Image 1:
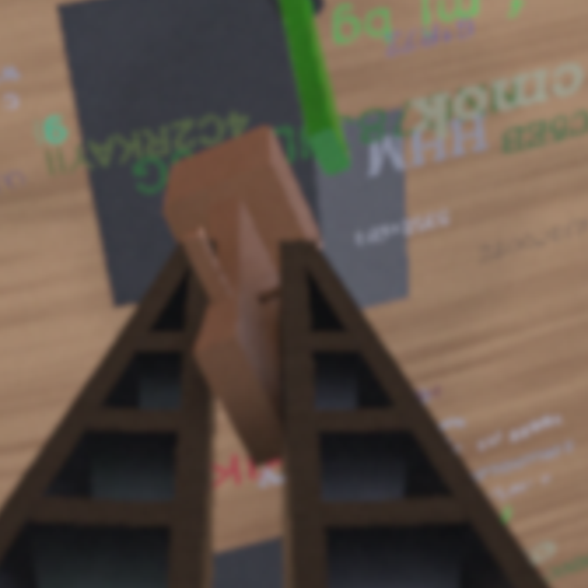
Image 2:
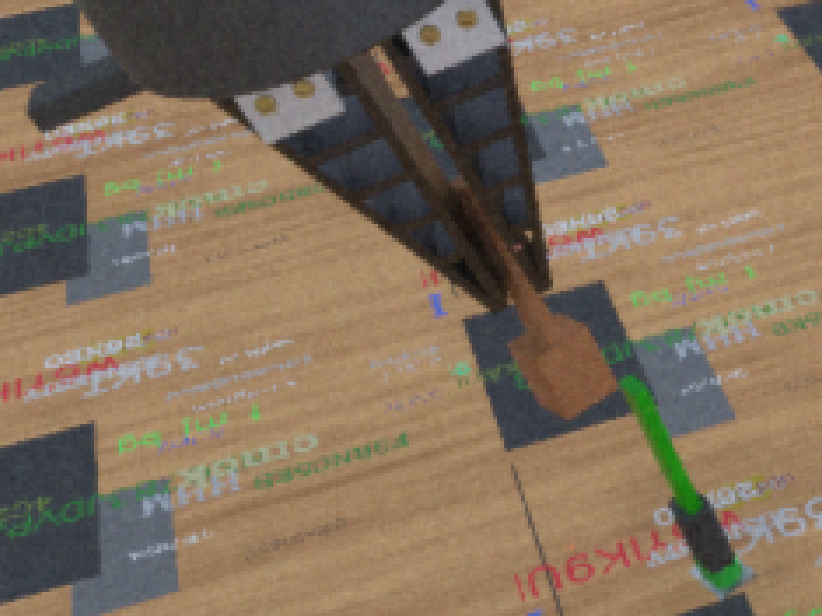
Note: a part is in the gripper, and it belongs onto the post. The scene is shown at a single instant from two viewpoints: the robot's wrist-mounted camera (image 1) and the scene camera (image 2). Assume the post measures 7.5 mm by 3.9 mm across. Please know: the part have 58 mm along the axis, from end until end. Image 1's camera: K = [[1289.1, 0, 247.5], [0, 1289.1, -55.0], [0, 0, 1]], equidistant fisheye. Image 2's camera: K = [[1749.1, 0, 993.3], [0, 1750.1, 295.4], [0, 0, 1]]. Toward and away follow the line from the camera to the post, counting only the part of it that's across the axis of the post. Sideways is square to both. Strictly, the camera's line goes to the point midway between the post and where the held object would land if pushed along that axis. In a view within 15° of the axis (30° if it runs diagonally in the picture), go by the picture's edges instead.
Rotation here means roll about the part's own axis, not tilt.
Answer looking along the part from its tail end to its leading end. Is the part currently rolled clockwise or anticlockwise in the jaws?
anticlockwise

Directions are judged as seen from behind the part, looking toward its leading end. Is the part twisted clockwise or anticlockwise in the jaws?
anticlockwise
